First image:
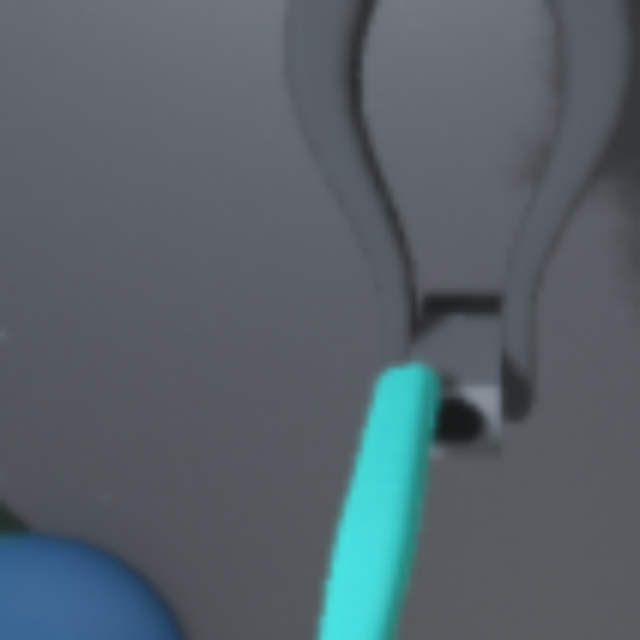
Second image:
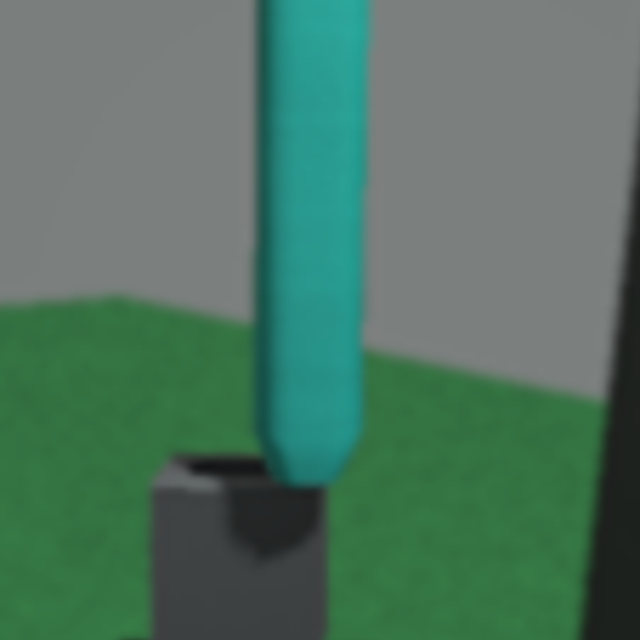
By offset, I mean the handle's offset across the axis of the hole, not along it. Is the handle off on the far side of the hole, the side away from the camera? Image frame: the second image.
No
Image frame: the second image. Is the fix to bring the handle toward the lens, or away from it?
Away from the lens, 7.5 mm.
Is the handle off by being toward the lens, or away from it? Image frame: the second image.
Toward the lens, 7.5 mm.
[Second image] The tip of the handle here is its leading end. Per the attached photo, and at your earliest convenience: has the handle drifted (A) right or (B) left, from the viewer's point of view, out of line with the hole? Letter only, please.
A
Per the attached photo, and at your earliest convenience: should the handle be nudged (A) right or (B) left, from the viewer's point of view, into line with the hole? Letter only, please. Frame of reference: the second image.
B
